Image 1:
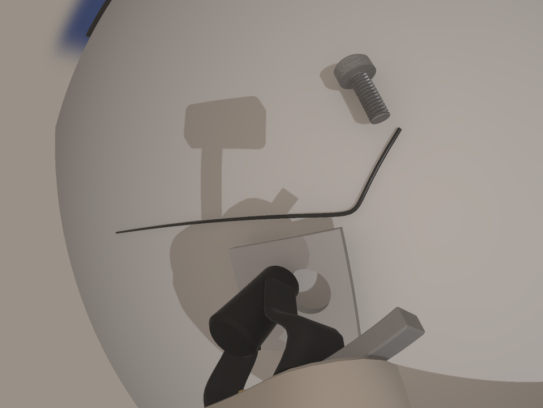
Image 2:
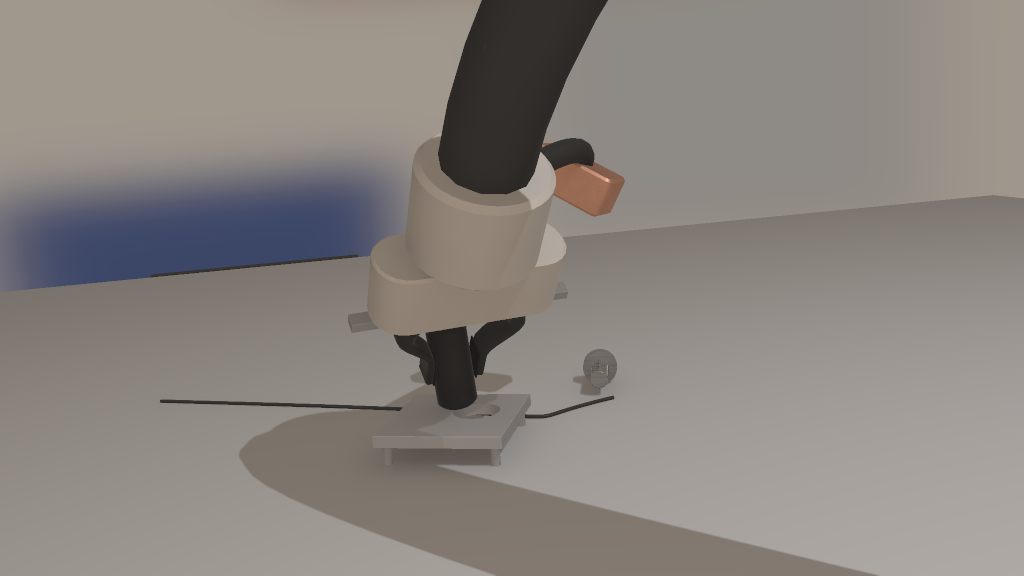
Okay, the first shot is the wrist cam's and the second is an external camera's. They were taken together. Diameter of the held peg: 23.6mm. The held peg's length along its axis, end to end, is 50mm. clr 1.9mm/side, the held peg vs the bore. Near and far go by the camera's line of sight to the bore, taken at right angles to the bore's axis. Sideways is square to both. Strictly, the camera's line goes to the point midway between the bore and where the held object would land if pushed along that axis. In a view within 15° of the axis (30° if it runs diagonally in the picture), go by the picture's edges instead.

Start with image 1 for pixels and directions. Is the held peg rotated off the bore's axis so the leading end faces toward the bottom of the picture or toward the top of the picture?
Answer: Up
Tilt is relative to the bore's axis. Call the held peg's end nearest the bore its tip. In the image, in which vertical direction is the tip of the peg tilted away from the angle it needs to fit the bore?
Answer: Up
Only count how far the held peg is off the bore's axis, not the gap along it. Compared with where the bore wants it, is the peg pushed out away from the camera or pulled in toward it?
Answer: Pushed out
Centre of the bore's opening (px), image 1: (307, 292)
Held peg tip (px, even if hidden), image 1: (280, 282)
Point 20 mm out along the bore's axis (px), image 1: (292, 307)
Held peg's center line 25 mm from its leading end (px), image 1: (258, 307)
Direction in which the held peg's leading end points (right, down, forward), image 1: [0.45, -0.21, 0.87]
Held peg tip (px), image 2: (457, 401)
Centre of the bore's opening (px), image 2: (476, 410)
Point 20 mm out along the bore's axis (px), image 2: (473, 377)
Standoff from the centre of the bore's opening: 3 mm
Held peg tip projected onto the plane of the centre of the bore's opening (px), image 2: (458, 406)
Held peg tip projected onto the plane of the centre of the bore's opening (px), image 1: (282, 281)
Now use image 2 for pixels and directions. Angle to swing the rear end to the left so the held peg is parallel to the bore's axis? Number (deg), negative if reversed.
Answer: -4
